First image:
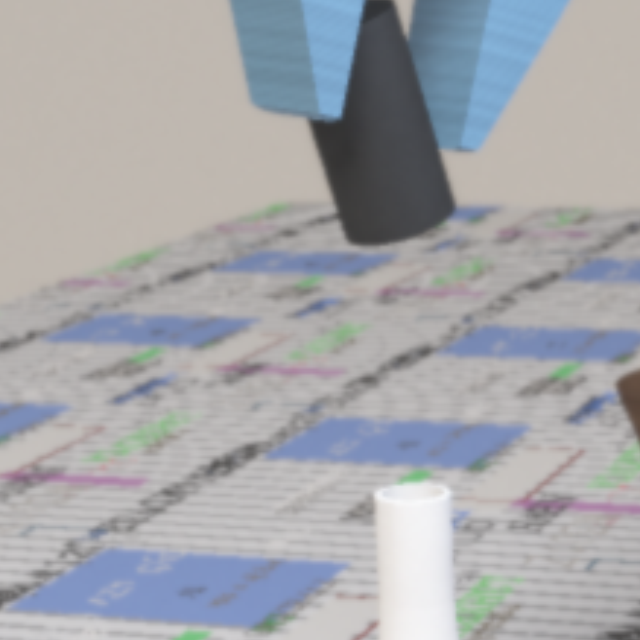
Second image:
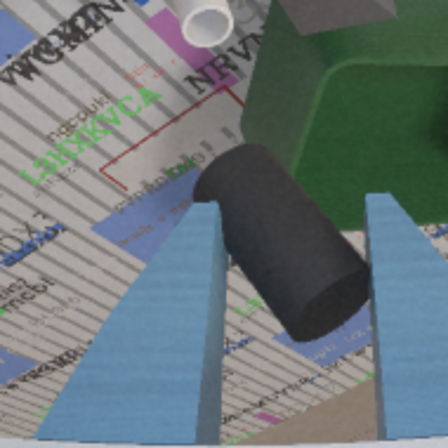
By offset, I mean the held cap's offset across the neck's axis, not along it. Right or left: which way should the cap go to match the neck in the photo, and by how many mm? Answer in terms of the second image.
Right, 4.4 mm

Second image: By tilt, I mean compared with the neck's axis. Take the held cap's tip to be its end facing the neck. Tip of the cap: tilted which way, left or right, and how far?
17.4° to the left

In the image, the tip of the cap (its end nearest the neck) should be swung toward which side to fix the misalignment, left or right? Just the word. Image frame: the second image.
right

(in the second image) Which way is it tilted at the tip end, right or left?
left

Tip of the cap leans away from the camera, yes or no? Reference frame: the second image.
No

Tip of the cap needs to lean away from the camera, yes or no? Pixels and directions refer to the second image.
Yes

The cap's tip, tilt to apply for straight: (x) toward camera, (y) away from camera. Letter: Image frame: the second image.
y

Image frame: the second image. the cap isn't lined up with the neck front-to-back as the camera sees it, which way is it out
back, away from the camera

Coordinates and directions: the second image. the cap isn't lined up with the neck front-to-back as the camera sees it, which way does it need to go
forward, toward the camera

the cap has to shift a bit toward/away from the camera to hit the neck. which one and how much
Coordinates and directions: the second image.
toward, 4.2 mm
